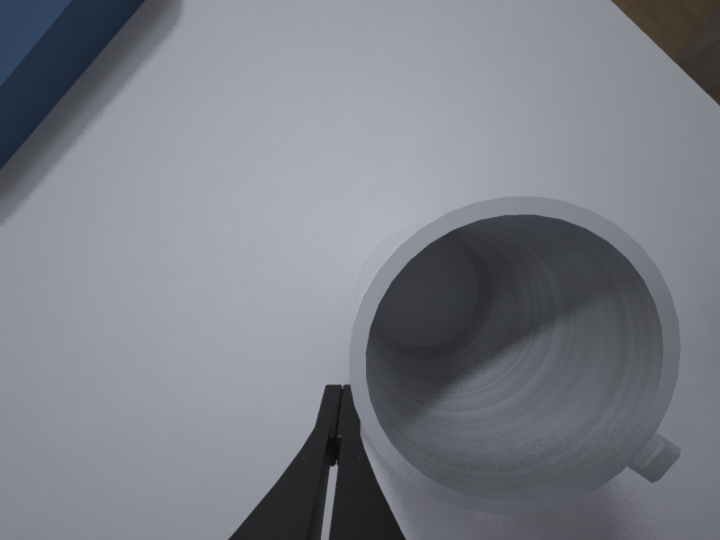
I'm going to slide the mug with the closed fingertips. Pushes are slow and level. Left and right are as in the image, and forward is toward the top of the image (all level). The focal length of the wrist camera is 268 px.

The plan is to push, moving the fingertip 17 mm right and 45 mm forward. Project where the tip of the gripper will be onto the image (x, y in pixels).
(376, 309)

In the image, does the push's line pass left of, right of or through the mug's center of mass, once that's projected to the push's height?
Left of it

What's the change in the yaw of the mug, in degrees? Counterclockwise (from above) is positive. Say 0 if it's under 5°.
-27

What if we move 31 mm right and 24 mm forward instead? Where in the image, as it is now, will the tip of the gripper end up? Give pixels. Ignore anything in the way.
(404, 351)
